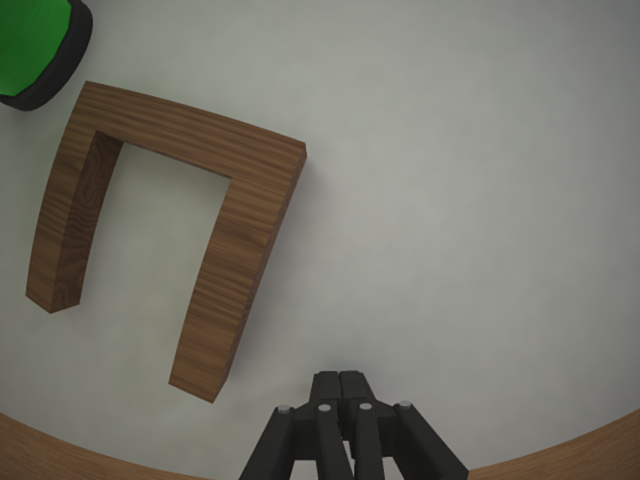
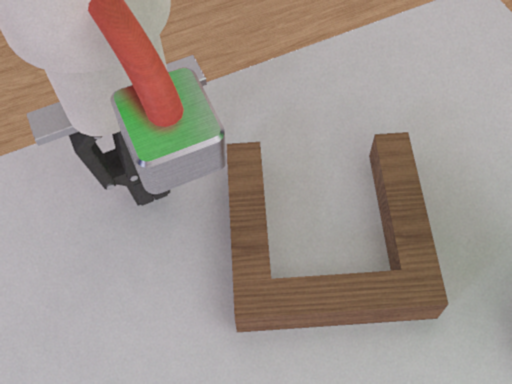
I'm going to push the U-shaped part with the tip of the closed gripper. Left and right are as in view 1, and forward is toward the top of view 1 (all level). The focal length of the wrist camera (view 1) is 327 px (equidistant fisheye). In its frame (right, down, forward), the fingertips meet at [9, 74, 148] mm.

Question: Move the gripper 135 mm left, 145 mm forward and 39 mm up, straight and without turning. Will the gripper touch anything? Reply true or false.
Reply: true
